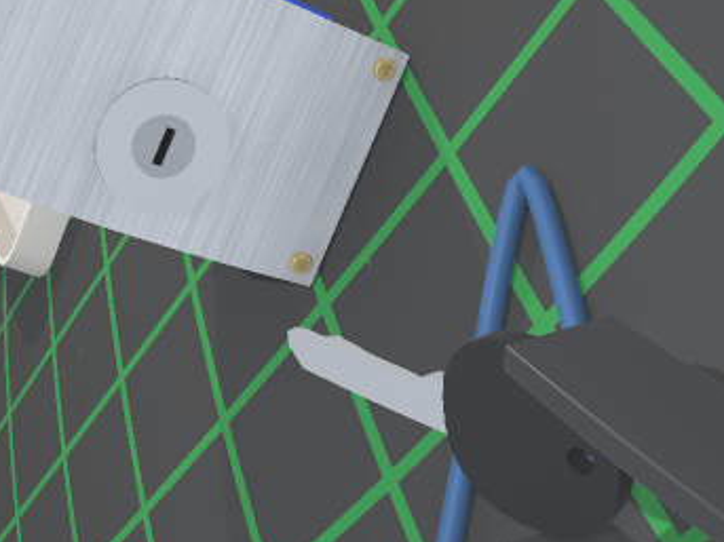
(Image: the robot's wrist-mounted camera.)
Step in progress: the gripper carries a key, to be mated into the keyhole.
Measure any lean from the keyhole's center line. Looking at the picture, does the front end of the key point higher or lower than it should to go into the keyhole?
lower

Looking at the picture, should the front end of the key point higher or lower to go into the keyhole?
higher

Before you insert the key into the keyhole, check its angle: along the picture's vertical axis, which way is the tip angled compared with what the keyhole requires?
Down

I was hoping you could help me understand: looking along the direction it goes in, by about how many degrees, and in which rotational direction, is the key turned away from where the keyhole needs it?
27° counterclockwise

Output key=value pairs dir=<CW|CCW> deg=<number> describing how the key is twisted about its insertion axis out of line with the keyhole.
dir=CCW deg=27

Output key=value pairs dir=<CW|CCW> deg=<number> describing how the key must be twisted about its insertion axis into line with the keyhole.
dir=CW deg=27

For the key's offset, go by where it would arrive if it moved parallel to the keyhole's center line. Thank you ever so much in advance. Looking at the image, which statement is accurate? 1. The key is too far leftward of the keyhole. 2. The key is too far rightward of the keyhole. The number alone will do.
1

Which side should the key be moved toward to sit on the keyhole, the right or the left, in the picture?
right

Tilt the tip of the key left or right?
Right

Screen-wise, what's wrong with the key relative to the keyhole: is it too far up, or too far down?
It's too far down on the screen.
